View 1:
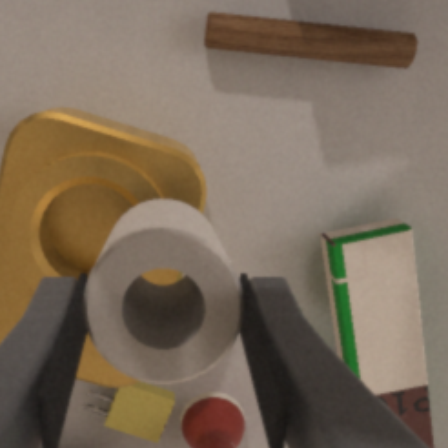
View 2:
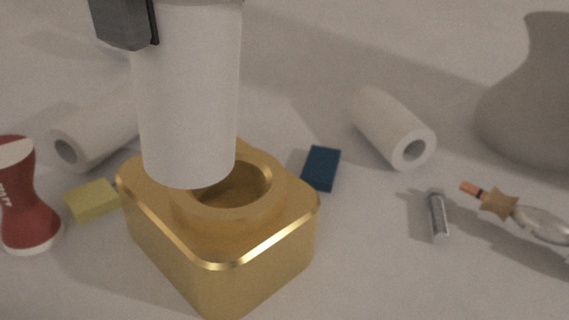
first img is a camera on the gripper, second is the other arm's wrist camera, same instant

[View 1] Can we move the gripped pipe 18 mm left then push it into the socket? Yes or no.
No. Swing the gripped pipe's tail end 4 degrees down in the image, pivoting on its leading end. Then make that move, and guide it straight in.
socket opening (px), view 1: (90, 238)
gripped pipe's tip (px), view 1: (163, 256)
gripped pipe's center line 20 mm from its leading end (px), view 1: (163, 274)
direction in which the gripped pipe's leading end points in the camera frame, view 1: [0.00, -0.26, 0.97]
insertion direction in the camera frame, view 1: [0.00, -0.33, 0.94]
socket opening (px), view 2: (228, 177)
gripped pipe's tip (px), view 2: (189, 158)
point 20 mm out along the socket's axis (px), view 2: (226, 128)
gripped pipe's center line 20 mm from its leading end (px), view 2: (187, 97)
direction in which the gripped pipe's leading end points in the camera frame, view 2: [-0.11, 0.77, 0.63]
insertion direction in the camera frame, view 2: [-0.05, 0.80, 0.60]
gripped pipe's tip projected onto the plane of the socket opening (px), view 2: (195, 209)
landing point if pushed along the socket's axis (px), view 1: (163, 236)
